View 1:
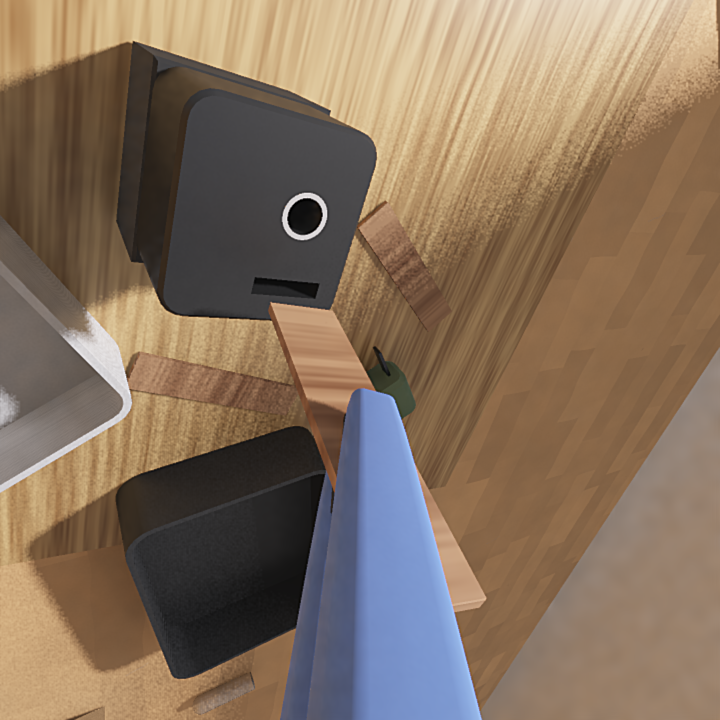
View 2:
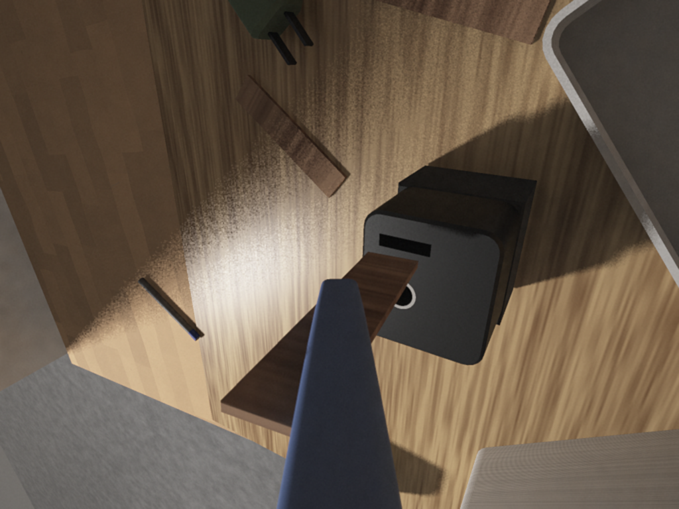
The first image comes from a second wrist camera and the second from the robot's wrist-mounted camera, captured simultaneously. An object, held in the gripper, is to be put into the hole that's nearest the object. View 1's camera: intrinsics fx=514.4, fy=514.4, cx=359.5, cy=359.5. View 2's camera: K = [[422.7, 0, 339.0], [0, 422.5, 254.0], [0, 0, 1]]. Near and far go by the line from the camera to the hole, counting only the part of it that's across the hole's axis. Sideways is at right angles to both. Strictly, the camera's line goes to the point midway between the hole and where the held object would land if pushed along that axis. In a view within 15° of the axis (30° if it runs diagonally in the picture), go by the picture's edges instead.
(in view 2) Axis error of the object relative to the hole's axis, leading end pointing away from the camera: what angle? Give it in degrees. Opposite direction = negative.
8
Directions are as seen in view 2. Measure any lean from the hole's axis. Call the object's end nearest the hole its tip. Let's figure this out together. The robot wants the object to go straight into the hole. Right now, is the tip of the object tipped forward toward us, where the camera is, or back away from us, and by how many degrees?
Back away from us, 8 degrees.
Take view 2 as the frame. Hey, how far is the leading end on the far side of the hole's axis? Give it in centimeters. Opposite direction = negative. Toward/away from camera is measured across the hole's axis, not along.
-0.1
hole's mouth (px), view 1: (286, 288)
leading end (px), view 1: (301, 310)
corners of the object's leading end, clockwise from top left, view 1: (270, 302), (332, 310), (329, 318), (267, 310)
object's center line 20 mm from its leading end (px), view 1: (323, 359)
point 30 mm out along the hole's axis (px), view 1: (335, 348)
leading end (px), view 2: (392, 259)
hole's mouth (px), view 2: (404, 245)
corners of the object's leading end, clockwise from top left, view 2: (368, 251), (418, 260), (417, 267), (367, 258)
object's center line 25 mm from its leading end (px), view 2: (367, 290)
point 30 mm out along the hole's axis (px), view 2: (365, 283)
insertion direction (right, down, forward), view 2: [0.49, -0.38, 0.79]
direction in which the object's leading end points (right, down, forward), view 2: [0.37, -0.32, 0.87]
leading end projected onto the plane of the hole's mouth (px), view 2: (406, 245)
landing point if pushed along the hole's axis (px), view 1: (283, 288)
